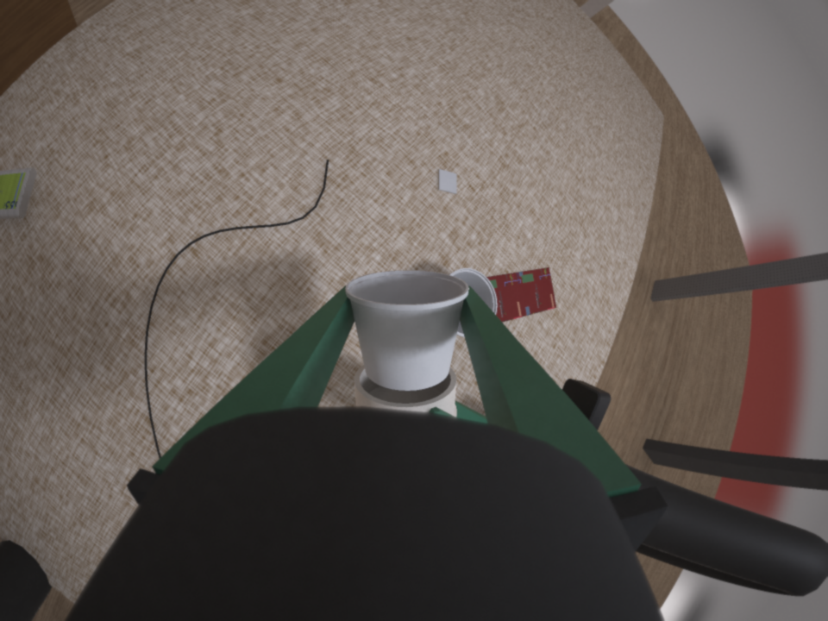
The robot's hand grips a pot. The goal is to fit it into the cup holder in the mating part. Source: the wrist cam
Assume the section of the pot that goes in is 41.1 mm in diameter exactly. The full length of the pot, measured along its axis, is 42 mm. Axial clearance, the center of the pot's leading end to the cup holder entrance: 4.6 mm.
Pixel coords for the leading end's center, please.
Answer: (407, 367)
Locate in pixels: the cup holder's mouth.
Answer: (405, 377)
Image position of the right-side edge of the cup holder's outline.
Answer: (450, 376)
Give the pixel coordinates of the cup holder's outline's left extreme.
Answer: (360, 376)
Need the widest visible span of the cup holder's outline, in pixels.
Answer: 91 px
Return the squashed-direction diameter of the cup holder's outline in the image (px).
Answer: 47 px
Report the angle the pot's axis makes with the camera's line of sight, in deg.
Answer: 60 degrees
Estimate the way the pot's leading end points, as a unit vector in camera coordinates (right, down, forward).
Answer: [0.00, 0.94, 0.33]
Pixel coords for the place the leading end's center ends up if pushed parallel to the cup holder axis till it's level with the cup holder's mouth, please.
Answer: (407, 375)
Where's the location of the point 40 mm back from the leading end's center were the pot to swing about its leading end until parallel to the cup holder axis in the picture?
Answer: (407, 288)
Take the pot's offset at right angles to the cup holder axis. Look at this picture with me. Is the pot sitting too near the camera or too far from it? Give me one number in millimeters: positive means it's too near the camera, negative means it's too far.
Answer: -2 mm
